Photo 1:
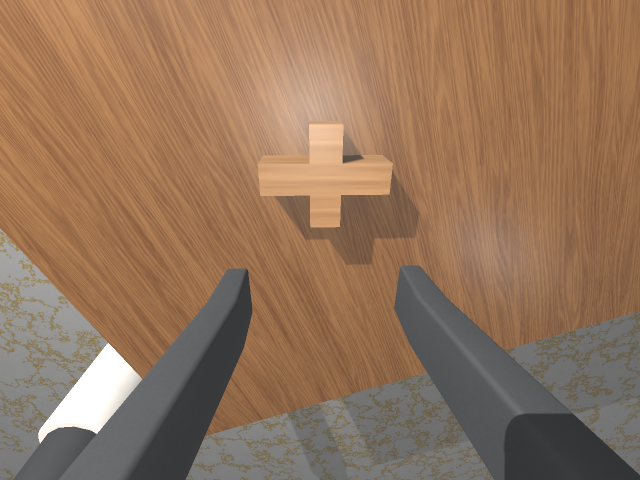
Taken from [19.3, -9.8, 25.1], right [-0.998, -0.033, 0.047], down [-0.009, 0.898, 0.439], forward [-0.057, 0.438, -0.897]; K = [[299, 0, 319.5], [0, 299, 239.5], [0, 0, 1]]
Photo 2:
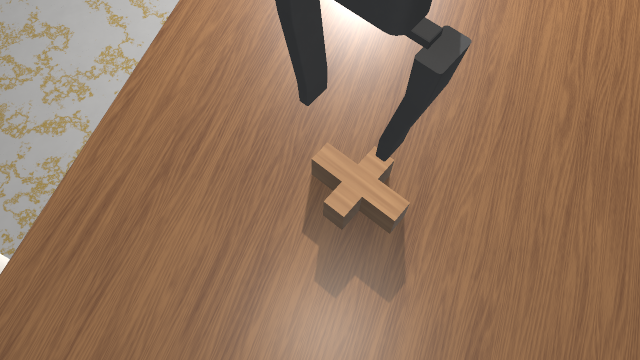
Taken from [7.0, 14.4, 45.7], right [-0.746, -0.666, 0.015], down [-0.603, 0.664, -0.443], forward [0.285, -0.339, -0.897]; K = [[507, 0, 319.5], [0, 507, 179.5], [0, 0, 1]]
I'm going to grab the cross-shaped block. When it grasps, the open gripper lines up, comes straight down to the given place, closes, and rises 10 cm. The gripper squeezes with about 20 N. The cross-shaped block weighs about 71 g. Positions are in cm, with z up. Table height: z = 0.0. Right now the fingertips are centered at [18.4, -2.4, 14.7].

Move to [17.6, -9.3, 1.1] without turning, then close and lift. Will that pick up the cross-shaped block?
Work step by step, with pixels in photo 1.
Open fingertips: [285, 101] and [370, 101]
Their height above the table: 1.1 cm
Way in: clear.
Between the pads: nothing. They close 0.2 cm to the side of it.
Answer: No
